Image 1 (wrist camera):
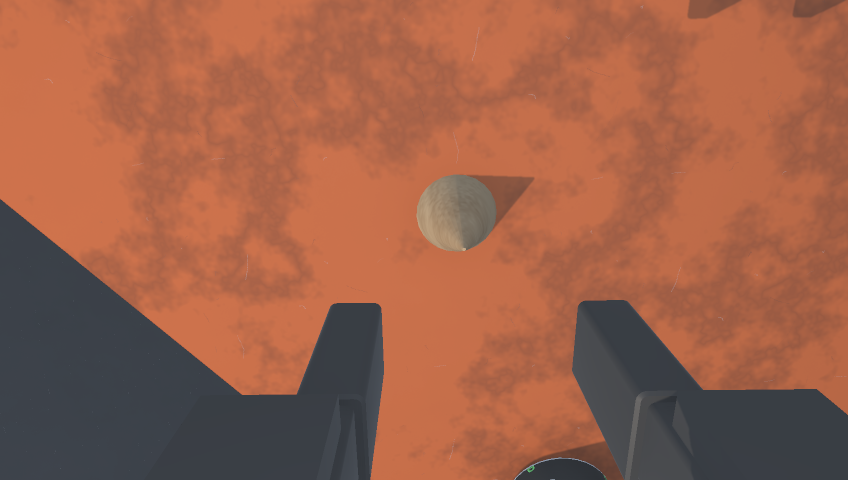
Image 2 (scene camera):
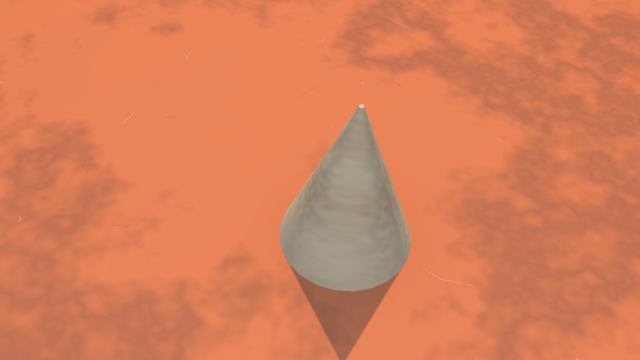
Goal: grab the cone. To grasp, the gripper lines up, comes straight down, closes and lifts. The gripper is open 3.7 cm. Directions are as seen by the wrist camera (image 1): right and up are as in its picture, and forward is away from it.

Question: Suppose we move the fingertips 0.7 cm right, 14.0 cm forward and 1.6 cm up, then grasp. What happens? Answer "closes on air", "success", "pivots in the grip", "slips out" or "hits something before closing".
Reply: closes on air

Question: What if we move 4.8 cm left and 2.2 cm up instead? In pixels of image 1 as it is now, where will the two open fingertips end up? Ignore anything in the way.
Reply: (134, 228) and (325, 226)

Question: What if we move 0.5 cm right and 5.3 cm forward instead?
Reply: (412, 306) and (538, 304)
